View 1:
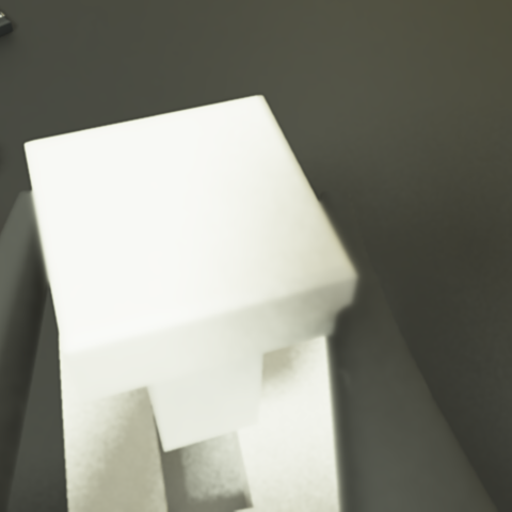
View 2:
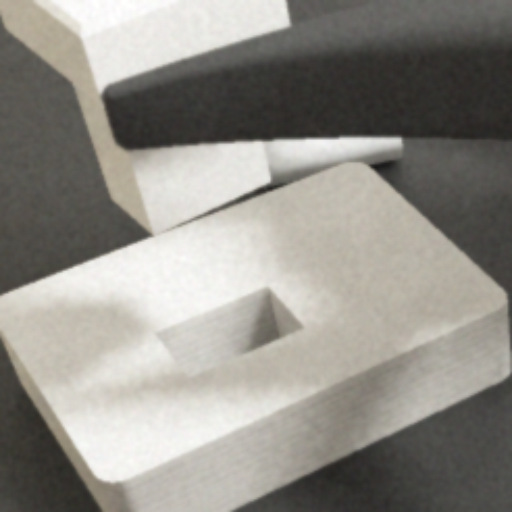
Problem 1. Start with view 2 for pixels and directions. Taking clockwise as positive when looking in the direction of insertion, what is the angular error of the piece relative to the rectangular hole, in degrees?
-6°
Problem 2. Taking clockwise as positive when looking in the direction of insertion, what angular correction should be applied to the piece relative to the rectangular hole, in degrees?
6°
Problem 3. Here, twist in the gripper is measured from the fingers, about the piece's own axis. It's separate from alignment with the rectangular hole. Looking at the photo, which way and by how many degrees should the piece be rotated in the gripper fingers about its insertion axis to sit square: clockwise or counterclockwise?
clockwise, 18°
